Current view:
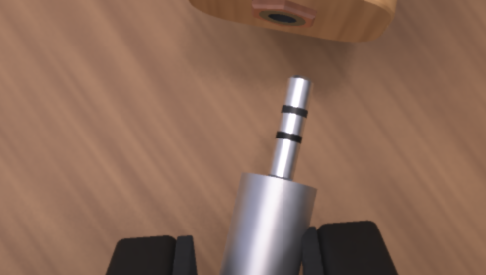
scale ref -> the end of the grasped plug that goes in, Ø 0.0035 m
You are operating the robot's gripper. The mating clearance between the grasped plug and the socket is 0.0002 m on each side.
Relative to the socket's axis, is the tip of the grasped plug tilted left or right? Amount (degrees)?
right, 2 deg
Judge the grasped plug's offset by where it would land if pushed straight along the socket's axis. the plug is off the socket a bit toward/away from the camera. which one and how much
toward, 2 mm
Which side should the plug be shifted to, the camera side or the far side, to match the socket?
The far side, 2 mm.
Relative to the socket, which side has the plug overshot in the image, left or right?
Right
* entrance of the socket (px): (282, 18)
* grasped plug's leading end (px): (301, 77)
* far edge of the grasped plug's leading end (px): (301, 79)
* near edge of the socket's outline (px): (282, 14)
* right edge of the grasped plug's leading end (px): (310, 79)
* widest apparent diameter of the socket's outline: 29 px
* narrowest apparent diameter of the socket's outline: 8 px
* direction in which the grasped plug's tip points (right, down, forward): [0.21, -0.97, 0.07]
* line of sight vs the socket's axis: 76 deg
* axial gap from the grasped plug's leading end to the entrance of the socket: 8 mm
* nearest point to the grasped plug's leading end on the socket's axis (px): (272, 74)
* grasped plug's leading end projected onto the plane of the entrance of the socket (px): (312, 20)
